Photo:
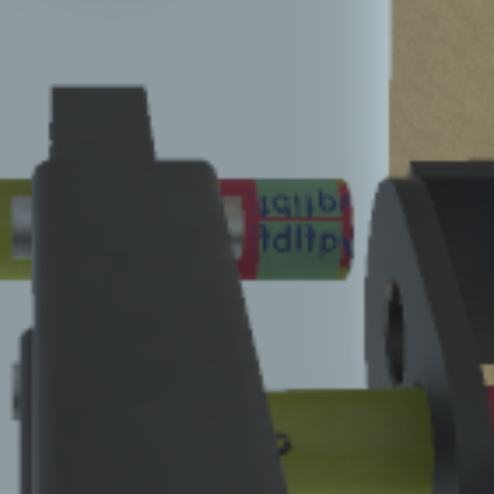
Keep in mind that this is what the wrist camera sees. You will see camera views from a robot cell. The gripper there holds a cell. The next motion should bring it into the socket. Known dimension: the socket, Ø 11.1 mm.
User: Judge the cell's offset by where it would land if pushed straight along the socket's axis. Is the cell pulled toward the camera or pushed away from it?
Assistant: pulled
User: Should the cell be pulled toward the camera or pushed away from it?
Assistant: pushed
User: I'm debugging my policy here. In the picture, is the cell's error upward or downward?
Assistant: Upward
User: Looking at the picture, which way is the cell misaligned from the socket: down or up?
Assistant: Up
